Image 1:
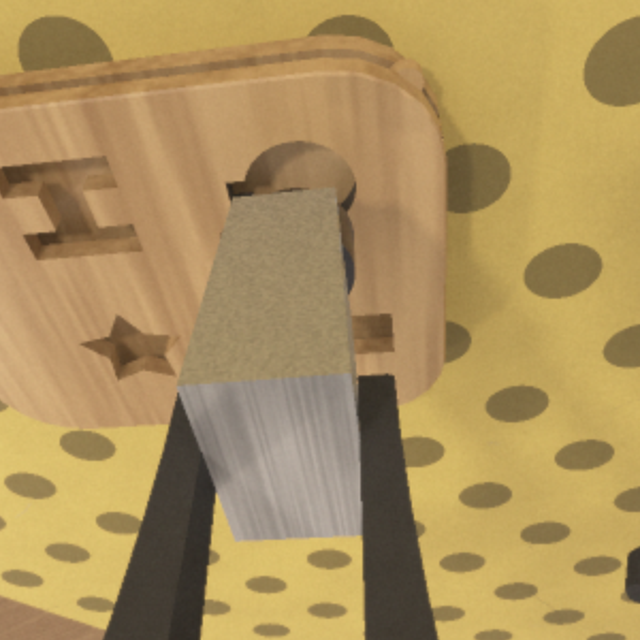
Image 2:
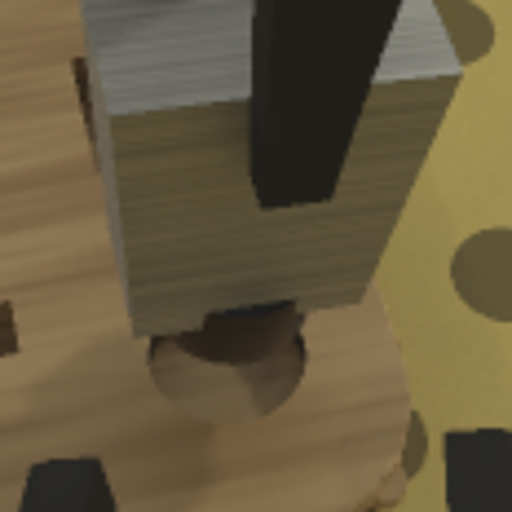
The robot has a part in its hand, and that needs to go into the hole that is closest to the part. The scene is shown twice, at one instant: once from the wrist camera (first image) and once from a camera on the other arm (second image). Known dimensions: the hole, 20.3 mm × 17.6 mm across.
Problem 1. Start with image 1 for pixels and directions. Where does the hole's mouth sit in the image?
[300, 189]

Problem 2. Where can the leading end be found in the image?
[297, 233]

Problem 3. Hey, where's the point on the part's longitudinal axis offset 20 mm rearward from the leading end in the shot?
[292, 327]

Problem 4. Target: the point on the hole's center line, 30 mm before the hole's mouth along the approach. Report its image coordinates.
[292, 331]

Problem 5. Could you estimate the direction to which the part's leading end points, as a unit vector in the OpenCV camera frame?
[0.03, -0.71, 0.70]

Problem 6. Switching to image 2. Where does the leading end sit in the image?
[229, 300]

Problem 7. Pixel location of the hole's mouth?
[227, 354]

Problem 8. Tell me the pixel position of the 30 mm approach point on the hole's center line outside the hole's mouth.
[225, 189]

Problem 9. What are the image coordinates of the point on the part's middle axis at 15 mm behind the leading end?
[239, 215]

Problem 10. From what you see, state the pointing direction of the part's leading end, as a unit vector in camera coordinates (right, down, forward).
[-0.10, 0.49, 0.86]

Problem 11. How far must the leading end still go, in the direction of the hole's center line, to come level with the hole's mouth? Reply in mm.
10.9 mm

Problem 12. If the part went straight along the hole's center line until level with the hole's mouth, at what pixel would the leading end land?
[229, 353]

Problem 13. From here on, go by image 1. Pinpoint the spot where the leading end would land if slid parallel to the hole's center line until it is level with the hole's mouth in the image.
[299, 187]

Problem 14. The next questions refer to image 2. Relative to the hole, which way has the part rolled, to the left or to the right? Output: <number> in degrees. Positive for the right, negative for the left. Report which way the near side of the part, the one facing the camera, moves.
0

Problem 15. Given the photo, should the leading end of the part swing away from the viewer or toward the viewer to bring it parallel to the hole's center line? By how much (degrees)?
0°

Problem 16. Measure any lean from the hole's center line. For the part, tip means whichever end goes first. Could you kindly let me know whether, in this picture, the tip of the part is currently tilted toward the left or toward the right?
The tip is tilted toward the left.

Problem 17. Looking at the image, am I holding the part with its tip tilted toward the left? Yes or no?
Yes
